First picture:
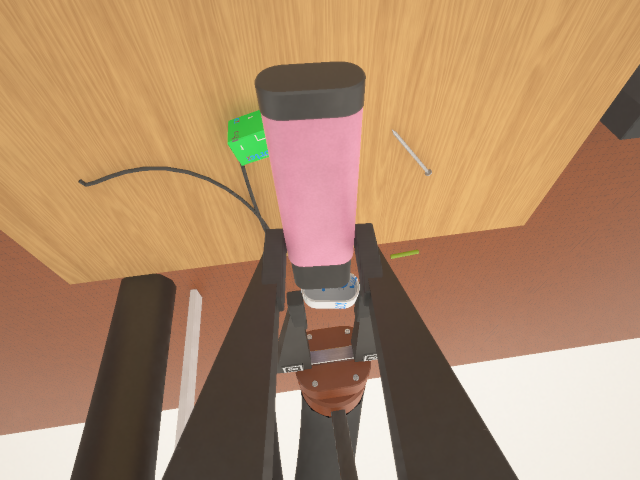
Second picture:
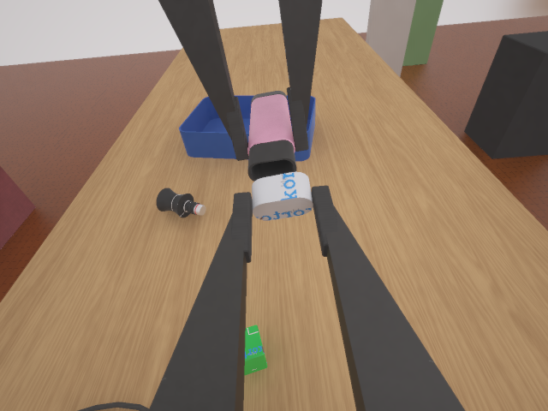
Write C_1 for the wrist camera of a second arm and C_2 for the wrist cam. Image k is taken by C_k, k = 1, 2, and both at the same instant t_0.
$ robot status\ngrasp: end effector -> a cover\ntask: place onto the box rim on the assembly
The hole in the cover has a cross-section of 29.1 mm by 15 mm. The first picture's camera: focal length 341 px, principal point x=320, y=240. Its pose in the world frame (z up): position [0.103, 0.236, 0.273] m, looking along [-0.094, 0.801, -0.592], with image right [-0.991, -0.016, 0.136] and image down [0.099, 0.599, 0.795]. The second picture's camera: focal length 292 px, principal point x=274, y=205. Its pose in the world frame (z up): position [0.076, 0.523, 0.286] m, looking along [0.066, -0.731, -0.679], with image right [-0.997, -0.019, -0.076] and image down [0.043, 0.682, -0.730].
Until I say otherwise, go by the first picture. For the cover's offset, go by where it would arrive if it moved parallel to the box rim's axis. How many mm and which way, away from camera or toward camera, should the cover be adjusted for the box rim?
1.2 mm toward the camera.
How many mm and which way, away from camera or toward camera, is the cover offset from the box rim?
1.2 mm away from the camera.
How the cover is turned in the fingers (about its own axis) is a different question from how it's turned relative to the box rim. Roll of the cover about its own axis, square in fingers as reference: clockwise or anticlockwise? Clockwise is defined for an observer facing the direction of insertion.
anticlockwise
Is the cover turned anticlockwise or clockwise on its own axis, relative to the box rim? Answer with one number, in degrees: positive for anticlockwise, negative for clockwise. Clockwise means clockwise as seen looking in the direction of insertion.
4
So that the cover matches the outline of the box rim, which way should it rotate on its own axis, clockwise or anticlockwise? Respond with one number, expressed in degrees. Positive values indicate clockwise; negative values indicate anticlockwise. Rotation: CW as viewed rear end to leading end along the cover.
4
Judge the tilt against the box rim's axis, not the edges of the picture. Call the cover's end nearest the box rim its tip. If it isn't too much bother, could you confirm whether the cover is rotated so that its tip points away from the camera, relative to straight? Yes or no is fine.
No
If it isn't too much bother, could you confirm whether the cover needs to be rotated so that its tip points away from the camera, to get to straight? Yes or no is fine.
Yes
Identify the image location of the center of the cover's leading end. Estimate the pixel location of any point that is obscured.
x=330, y=286
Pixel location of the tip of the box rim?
x=322, y=276
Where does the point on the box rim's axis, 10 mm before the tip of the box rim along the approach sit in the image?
x=322, y=286
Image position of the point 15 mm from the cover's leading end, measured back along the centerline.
x=329, y=292
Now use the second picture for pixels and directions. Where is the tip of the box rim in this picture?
x=272, y=170
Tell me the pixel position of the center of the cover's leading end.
x=280, y=184
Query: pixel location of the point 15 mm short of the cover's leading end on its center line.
x=282, y=207
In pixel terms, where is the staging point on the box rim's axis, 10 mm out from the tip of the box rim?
x=272, y=181
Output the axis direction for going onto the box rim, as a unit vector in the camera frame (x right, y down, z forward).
[-0.03, -0.66, 0.75]
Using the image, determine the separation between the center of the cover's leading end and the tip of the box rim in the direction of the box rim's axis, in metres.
0.0124 m
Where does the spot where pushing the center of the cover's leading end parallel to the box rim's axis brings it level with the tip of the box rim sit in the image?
x=279, y=171
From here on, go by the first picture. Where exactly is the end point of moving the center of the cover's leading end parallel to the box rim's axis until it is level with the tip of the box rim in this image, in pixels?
x=329, y=274
